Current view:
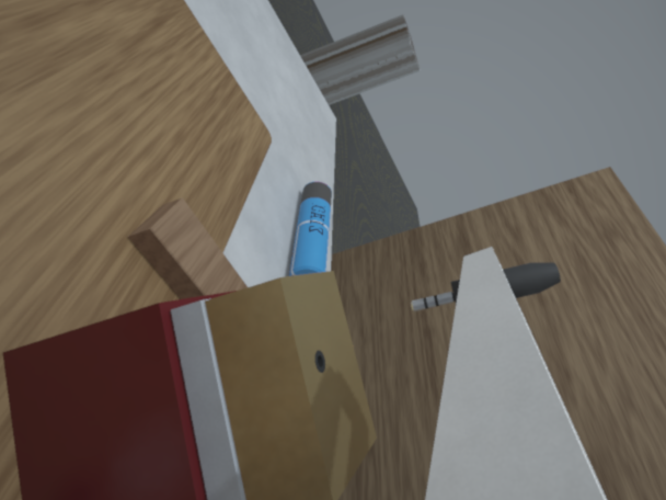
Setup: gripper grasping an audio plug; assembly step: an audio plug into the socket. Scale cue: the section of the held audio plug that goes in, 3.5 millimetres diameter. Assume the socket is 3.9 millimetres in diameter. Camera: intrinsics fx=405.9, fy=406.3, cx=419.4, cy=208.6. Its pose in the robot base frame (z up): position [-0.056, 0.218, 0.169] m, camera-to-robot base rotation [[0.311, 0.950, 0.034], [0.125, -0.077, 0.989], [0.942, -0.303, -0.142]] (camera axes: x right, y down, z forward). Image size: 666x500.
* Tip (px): [411, 306]
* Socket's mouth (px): [320, 361]
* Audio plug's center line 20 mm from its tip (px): [472, 292]
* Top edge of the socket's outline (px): [319, 355]
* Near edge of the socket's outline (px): [317, 362]
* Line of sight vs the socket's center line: 64°
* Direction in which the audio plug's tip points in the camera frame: [-0.97, 0.24, 0.05]
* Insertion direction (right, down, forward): [-0.94, 0.30, 0.14]
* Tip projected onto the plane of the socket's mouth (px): [313, 334]
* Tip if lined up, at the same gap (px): [419, 333]
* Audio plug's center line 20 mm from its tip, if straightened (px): [471, 289]

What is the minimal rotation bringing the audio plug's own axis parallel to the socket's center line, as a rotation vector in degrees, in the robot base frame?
[5, -4, 0]

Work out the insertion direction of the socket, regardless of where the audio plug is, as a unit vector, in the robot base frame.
[0.00, 0.00, -1.00]

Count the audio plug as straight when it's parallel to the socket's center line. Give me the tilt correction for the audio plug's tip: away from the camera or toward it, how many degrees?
Away from the camera, 6°

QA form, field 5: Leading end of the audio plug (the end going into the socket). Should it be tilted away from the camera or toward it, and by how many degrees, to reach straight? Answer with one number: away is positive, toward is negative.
6°

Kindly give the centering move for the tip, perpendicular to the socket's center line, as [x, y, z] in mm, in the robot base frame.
[8.8, -1.4, 0.0]

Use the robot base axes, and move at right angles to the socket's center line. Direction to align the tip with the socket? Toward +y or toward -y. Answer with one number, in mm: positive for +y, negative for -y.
-1

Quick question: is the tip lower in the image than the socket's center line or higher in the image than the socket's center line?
Higher
